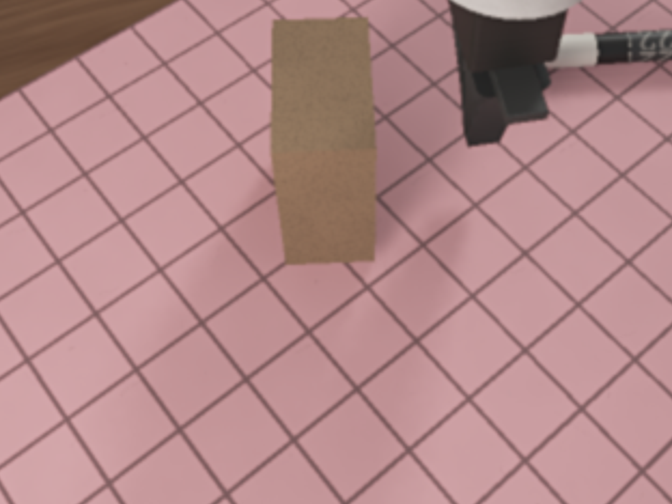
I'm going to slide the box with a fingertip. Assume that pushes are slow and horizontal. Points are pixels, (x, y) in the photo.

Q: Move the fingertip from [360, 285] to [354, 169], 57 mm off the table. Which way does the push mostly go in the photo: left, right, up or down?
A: up

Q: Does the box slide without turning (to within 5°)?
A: No
